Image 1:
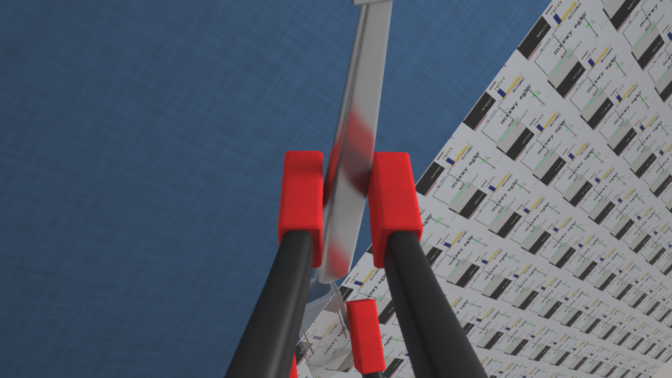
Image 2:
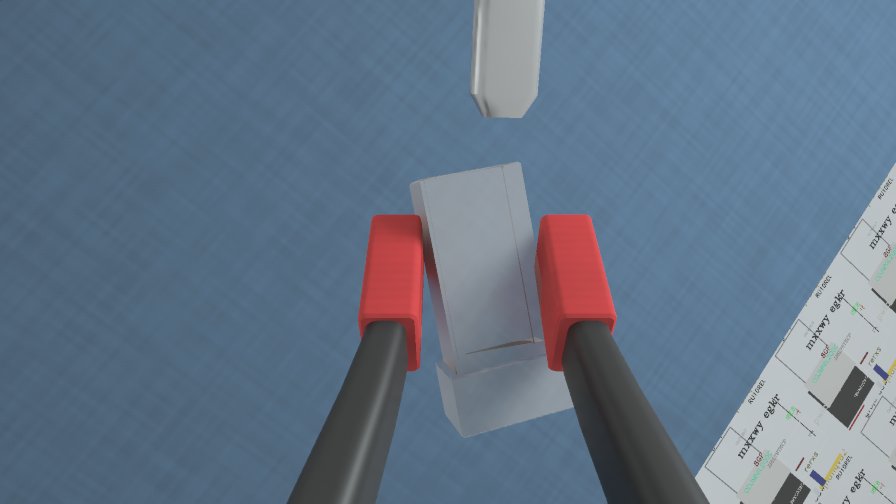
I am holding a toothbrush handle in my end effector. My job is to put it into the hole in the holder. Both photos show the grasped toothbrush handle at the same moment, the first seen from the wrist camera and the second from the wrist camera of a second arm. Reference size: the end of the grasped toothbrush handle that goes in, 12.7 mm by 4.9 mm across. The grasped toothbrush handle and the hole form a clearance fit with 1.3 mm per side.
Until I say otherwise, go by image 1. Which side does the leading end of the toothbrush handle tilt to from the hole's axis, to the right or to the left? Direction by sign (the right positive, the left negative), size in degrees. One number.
-11.5
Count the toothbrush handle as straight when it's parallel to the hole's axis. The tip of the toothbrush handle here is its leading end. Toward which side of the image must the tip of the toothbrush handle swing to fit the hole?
Right
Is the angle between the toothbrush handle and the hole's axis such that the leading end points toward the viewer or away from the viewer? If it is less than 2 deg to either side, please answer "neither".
away
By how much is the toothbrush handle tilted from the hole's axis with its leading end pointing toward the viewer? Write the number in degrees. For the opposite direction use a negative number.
-13.5
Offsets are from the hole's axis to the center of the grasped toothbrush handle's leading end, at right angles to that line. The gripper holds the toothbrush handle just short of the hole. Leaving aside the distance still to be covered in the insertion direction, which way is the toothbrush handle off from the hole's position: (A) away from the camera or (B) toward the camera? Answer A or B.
B
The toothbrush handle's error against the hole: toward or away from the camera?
Toward
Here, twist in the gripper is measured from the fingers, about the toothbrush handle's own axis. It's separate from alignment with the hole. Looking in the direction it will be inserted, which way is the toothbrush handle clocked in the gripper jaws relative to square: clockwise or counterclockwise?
Counterclockwise
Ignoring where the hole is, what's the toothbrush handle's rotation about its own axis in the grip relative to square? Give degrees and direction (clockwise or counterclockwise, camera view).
22.8° counterclockwise
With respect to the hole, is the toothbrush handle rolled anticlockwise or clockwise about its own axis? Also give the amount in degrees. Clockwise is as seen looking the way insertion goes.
1.0 deg clockwise
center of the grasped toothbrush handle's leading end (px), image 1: (331, 277)
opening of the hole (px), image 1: (310, 292)
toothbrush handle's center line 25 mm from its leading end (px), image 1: (337, 238)
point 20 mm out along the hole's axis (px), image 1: (297, 256)
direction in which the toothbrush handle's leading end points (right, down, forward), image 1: [-0.09, 0.62, 0.78]
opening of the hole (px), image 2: (462, 172)
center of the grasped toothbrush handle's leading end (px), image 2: (502, 116)
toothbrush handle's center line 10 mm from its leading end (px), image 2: (505, 59)
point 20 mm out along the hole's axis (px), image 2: (443, 66)
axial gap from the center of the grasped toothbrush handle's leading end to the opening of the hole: 8.5 mm
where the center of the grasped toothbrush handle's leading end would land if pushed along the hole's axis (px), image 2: (510, 162)
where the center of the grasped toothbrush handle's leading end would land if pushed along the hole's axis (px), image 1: (335, 292)
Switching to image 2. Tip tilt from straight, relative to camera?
11.4° away from the camera.
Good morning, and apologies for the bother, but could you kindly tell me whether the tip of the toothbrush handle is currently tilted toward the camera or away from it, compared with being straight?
Away
